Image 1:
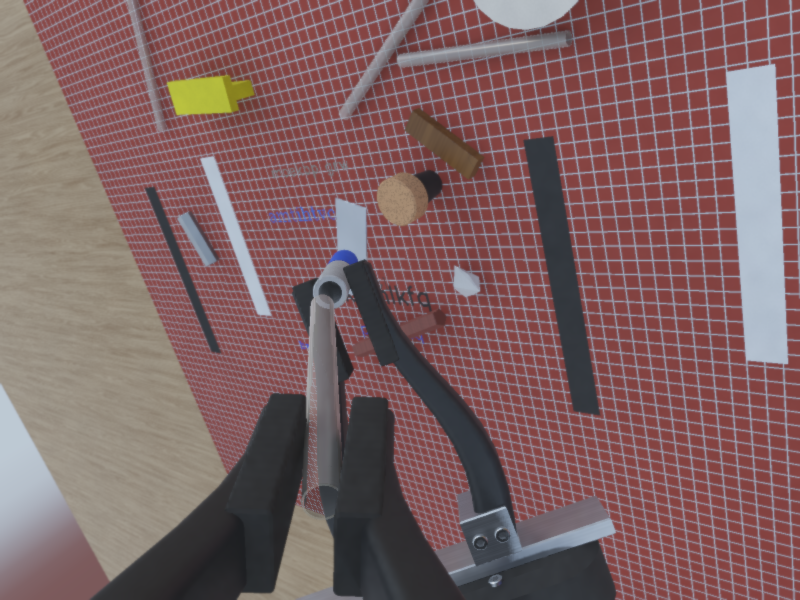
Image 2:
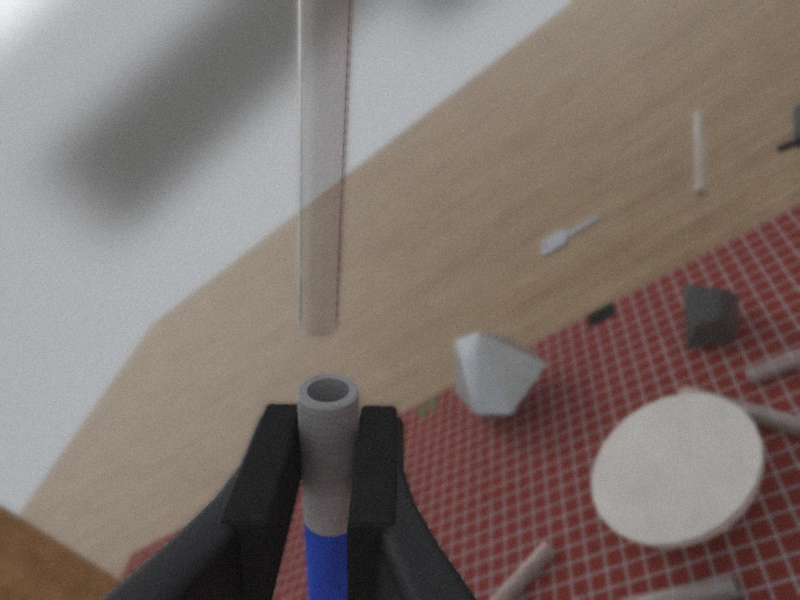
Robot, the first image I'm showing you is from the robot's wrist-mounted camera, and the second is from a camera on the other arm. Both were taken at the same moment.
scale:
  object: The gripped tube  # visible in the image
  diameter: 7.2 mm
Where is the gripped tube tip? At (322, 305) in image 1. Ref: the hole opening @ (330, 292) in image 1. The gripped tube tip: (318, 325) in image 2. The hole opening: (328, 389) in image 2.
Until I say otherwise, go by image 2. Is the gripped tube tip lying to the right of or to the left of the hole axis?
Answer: left
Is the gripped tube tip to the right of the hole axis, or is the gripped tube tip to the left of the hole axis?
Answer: left
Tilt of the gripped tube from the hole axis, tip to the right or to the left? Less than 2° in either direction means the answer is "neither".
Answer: left
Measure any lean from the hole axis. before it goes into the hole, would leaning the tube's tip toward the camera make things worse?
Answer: no
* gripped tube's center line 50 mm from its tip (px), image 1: (322, 373)
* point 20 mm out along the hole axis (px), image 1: (323, 306)
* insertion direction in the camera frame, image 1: [-0.01, -0.22, 0.97]
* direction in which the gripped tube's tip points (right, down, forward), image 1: [-0.12, -0.32, 0.94]
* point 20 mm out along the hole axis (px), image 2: (325, 292)
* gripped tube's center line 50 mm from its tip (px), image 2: (325, 21)
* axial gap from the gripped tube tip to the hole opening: 14.0 mm
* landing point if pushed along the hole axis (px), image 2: (320, 391)
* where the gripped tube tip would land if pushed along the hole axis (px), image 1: (327, 295)
